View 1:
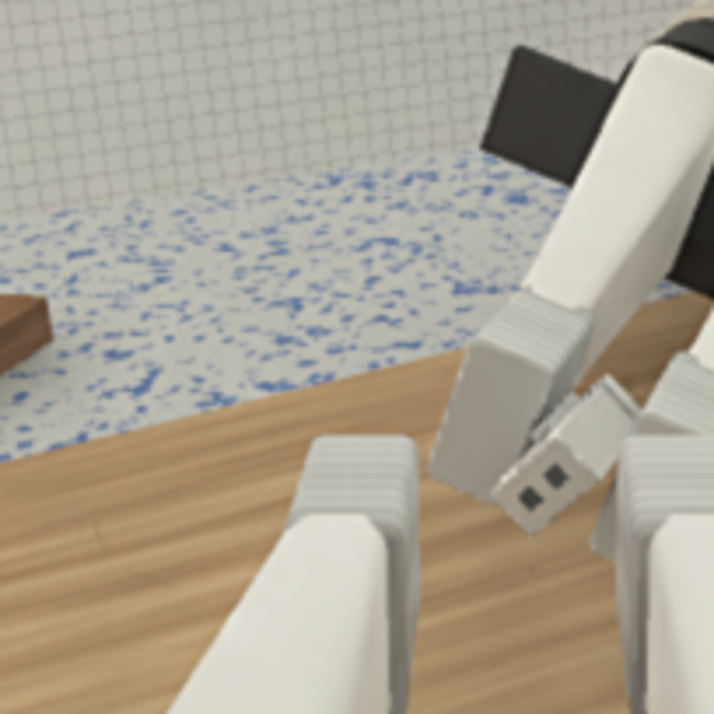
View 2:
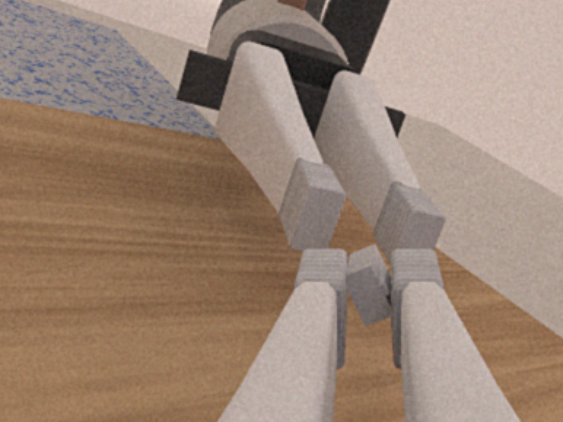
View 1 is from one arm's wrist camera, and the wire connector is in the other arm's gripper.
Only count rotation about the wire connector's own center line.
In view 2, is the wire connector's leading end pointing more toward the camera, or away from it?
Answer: Away
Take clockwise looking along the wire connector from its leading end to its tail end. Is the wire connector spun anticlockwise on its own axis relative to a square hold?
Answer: No
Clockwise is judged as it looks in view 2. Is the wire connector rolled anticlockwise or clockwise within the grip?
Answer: Anticlockwise
